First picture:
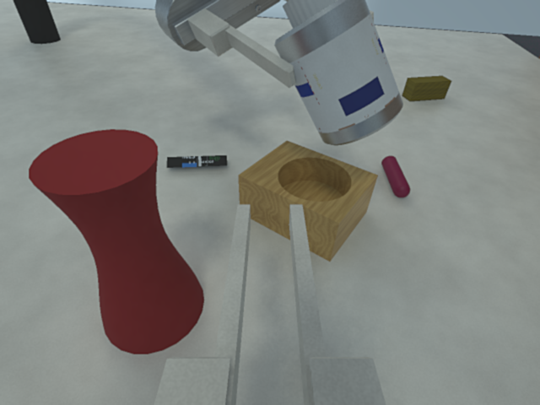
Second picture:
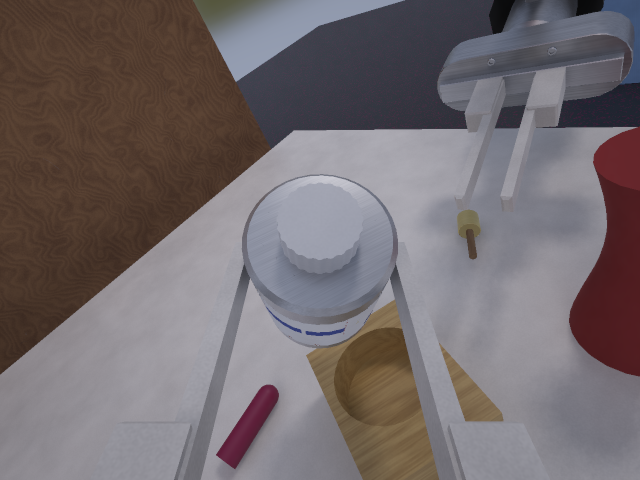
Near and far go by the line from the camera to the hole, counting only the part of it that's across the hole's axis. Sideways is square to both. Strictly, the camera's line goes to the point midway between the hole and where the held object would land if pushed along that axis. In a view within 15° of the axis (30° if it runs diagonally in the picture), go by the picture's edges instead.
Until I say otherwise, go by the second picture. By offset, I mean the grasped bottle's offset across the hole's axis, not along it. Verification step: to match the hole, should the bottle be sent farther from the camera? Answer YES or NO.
NO
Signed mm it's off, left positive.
8 mm
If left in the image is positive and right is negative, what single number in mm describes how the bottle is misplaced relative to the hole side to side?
+8 mm
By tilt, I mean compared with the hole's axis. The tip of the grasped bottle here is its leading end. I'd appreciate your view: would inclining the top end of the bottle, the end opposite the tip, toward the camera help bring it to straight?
No
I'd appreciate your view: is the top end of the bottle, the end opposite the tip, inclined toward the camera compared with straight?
Yes
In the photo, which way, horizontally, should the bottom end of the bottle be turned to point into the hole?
Right
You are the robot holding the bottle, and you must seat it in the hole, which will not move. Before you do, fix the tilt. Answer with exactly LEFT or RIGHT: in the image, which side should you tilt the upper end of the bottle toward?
LEFT
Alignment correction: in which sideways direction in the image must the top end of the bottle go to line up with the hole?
Left
